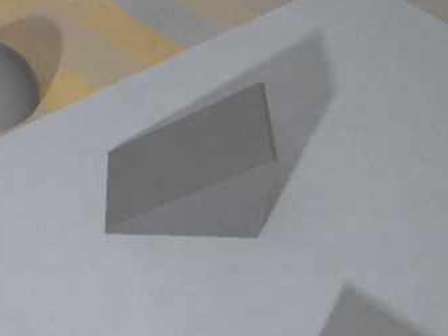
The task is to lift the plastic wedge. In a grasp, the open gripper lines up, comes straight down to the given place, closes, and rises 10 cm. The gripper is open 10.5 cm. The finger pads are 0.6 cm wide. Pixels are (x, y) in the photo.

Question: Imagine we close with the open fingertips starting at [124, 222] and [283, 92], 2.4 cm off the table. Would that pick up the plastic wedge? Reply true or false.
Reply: false
